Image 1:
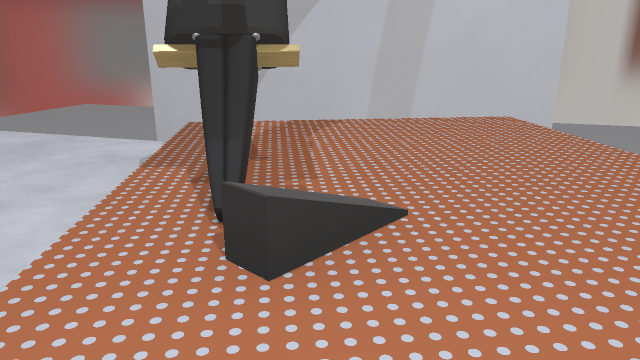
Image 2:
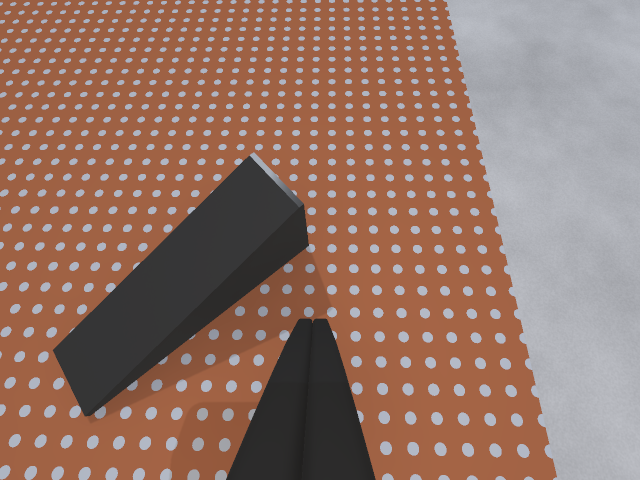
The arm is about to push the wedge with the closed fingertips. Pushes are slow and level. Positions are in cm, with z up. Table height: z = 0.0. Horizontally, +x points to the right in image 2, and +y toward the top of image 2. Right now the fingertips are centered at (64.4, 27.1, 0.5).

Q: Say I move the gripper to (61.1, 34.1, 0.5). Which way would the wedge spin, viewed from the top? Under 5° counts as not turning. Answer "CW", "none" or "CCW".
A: CCW

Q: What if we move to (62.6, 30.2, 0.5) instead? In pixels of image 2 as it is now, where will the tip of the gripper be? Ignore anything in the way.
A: (268, 257)

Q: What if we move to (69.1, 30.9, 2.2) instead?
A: (441, 220)

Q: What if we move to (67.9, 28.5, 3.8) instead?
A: (431, 270)
